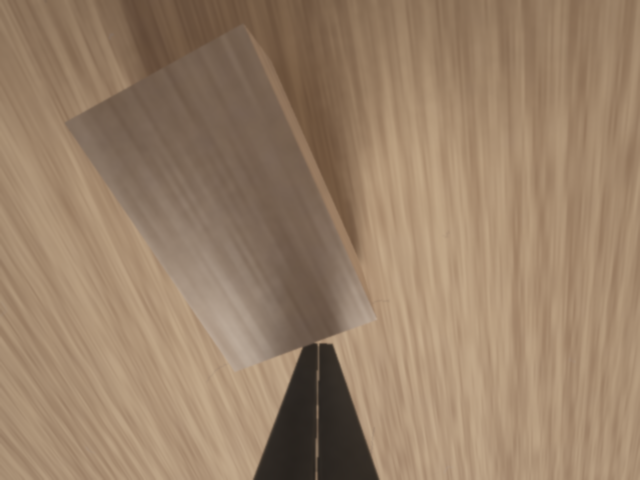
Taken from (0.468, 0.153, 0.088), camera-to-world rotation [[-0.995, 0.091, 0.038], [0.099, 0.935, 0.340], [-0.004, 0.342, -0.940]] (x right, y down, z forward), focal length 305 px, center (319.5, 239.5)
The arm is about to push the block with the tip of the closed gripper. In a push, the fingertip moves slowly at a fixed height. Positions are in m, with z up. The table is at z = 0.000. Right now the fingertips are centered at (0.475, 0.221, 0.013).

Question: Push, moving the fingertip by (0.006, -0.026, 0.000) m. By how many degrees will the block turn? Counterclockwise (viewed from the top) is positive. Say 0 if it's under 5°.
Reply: 0

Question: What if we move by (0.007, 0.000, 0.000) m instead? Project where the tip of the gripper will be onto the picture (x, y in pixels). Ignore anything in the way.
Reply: (296, 366)
